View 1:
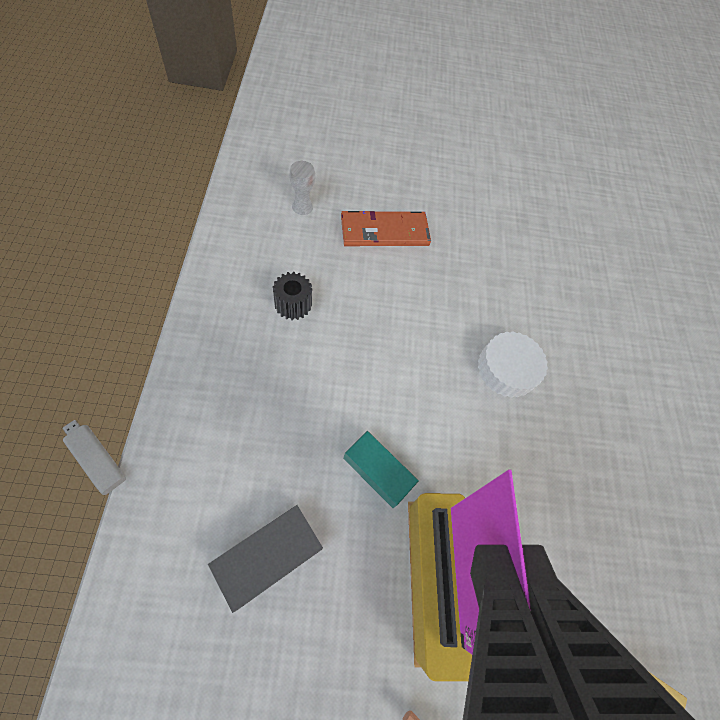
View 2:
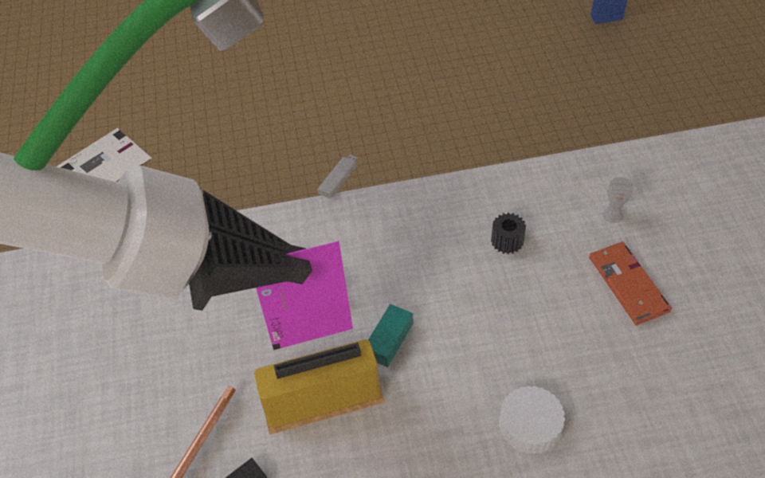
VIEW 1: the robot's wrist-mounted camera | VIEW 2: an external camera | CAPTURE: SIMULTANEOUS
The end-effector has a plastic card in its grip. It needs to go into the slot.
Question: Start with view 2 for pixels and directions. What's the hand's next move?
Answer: Move the plastic card 0.8 mm further from the camera. Then push it straight in.
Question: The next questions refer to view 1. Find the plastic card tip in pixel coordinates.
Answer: (456, 573)
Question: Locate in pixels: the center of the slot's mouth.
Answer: (445, 573)
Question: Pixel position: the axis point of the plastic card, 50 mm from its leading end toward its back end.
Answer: (487, 574)
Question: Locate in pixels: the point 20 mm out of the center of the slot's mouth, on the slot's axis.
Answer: (454, 573)
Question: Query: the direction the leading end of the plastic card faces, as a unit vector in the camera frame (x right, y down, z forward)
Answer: [-0.01, 0.43, 0.90]
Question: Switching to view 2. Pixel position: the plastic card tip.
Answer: (313, 339)
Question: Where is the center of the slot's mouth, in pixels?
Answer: (317, 357)
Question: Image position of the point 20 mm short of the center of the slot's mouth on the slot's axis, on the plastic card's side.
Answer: (313, 339)
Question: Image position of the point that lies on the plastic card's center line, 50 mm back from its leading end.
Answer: (302, 291)
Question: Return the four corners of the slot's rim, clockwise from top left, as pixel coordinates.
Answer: (276, 366), (356, 344), (357, 347), (277, 369)
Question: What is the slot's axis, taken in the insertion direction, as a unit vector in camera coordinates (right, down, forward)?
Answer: [0.07, 0.67, 0.74]
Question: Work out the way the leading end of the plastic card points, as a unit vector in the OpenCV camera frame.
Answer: [0.07, 0.68, 0.73]
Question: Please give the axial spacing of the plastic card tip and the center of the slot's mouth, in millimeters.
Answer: 21.5 mm
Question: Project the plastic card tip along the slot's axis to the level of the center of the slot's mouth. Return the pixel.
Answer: (317, 357)
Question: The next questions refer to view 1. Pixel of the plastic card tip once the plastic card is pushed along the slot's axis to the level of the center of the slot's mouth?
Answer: (447, 573)
